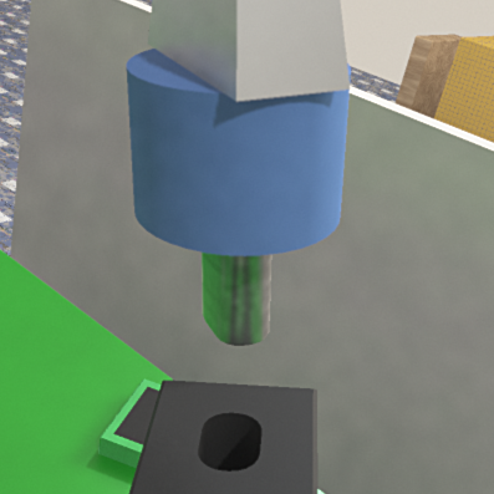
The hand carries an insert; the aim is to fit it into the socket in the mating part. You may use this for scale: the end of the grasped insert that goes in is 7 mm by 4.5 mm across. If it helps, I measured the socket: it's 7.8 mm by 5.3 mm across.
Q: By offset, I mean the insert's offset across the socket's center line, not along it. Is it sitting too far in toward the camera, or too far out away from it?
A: Too far out away from it

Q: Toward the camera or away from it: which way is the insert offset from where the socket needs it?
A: Away

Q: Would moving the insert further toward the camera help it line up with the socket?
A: Yes

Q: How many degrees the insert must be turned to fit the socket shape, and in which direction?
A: 27° clockwise

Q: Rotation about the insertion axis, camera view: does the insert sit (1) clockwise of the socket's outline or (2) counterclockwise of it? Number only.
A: 2
